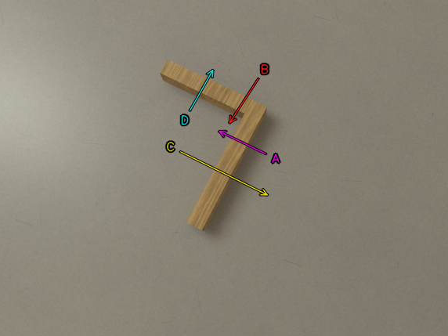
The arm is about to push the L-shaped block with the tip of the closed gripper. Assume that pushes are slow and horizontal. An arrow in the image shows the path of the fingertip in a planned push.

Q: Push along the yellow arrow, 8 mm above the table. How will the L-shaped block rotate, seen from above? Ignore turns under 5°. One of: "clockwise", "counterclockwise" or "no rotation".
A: counterclockwise
